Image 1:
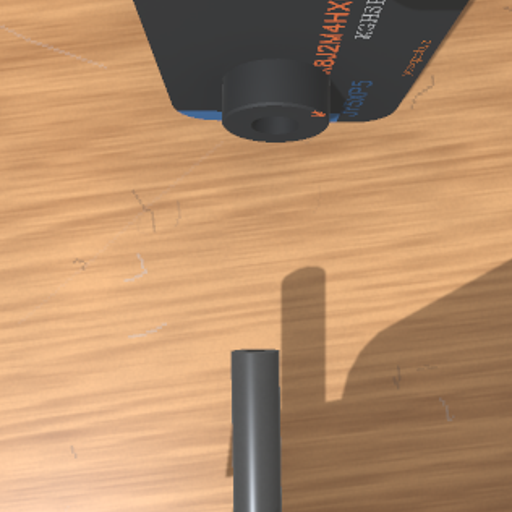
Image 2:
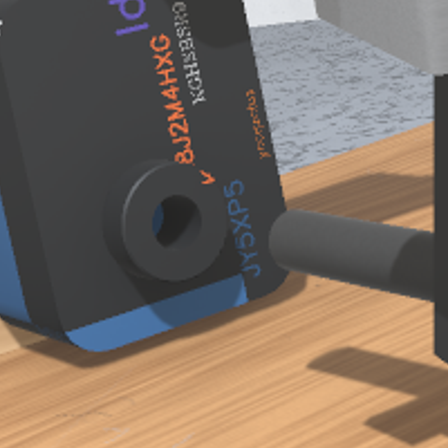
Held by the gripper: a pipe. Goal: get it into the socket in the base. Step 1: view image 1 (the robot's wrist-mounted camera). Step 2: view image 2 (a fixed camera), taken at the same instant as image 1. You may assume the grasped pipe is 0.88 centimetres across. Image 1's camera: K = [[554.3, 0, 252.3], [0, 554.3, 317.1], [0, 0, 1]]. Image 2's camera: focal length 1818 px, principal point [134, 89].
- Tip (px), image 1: [255, 350]
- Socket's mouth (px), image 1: [275, 125]
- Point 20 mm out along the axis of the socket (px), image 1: [273, 233]
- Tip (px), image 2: [294, 239]
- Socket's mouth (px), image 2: [177, 222]
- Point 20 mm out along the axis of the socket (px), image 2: [238, 232]
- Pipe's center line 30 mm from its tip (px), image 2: [427, 265]
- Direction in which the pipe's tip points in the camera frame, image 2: [-0.49, -0.04, 0.87]
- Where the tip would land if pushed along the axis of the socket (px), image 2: [159, 218]
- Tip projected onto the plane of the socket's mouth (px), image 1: [259, 122]

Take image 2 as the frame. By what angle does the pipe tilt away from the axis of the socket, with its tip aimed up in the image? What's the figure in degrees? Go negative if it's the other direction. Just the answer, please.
+1

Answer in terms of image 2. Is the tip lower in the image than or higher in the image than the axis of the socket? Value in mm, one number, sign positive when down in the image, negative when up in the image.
-0.3

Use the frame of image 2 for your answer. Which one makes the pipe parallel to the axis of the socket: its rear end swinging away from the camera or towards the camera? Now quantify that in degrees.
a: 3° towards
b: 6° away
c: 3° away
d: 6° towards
a

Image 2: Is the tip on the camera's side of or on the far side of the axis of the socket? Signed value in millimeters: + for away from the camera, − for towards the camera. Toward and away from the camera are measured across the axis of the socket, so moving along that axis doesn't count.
-3.4

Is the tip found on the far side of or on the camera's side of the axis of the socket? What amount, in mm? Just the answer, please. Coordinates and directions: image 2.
Camera's side, 3.4 mm

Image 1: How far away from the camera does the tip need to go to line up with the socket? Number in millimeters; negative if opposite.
+1.7

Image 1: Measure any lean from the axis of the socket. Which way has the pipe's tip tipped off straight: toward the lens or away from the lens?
Toward the lens, by 2°.
